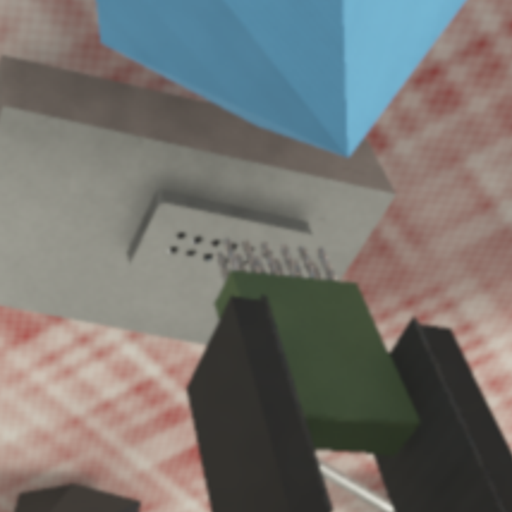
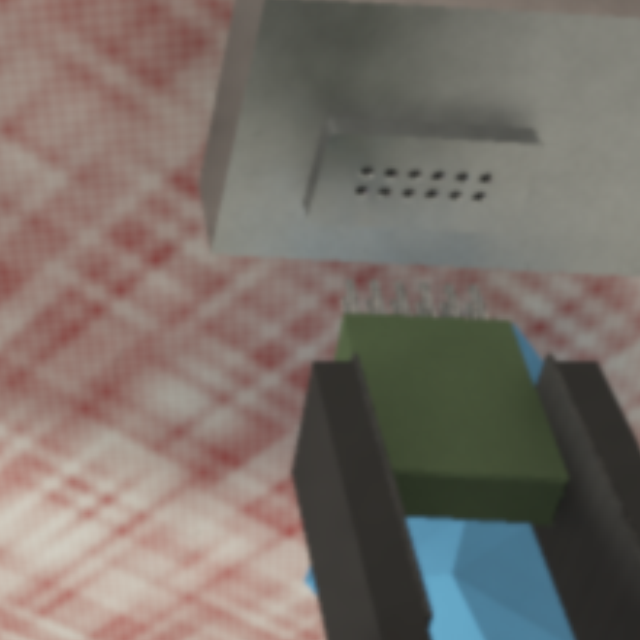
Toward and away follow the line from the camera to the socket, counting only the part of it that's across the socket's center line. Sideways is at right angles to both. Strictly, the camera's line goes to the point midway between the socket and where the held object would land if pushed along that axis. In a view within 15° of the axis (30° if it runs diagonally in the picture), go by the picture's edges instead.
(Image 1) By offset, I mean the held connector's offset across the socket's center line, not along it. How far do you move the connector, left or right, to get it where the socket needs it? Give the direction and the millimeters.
6.0 mm left
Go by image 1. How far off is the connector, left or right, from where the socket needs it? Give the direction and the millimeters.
6.0 mm right
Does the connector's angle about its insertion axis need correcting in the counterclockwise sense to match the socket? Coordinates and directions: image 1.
No.
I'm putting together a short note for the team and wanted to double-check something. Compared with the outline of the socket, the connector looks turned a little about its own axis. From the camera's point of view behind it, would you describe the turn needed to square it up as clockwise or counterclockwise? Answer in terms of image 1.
Clockwise
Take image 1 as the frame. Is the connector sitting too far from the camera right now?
No
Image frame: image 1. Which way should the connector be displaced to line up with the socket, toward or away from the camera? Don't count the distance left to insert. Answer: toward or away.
away
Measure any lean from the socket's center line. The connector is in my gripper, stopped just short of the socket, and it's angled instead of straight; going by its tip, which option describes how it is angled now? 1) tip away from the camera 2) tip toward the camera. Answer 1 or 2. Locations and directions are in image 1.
2
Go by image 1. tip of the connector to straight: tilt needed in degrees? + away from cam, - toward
+5°
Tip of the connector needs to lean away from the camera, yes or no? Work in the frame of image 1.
Yes
